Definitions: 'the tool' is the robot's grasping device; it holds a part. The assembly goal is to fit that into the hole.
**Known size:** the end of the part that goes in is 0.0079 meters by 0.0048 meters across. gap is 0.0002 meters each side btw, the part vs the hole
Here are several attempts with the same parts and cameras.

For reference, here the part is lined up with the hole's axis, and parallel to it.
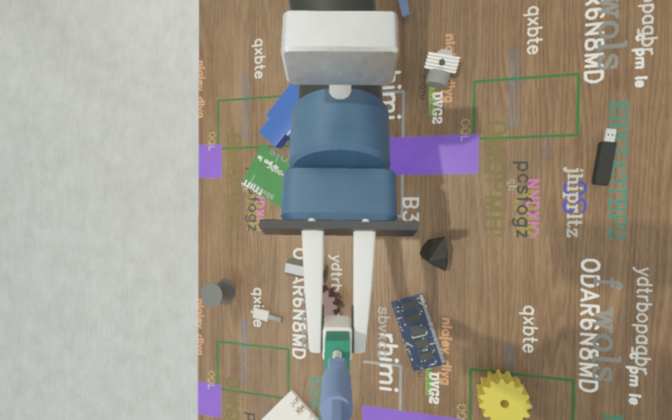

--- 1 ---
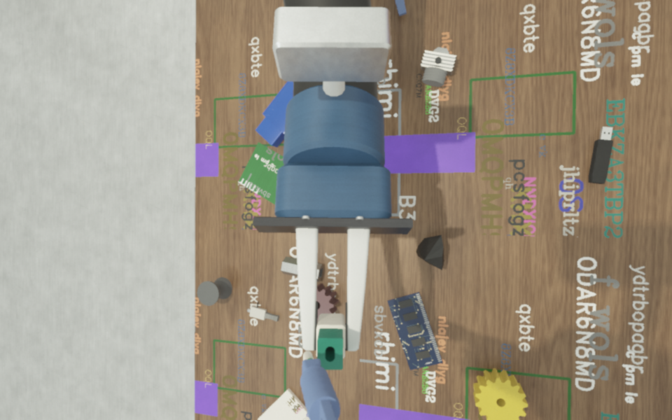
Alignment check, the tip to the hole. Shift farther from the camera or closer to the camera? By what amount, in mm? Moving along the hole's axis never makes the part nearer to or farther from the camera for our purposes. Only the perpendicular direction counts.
3.4 mm closer
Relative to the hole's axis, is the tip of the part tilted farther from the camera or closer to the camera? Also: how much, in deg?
1.8° farther
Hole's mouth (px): [330, 354]

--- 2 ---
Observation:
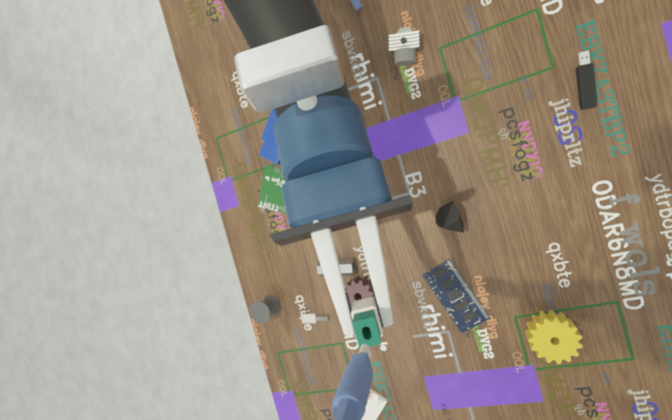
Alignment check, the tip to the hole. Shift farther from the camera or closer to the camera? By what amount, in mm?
0.1 mm closer
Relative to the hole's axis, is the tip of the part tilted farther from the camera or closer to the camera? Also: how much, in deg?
2.1° closer
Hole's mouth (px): [366, 333]

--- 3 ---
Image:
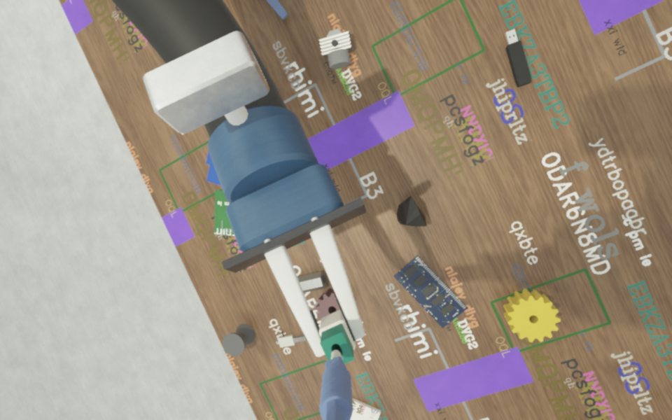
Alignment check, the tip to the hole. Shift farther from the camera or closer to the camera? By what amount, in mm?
0.1 mm closer
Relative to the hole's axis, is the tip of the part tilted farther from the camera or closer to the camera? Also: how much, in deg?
0.0°
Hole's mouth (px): [337, 350]

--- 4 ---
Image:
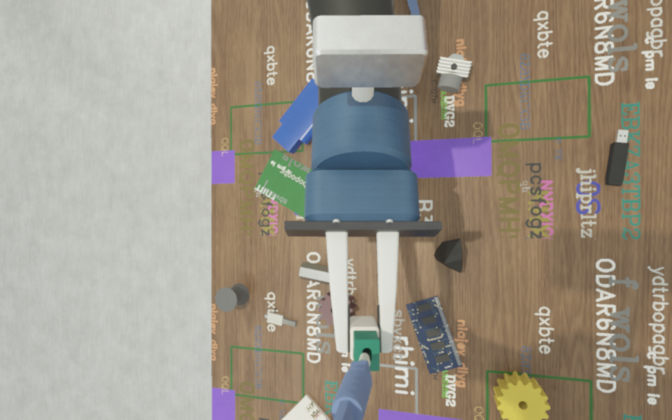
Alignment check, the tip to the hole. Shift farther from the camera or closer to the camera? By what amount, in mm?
1.1 mm closer
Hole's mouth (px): [366, 355]
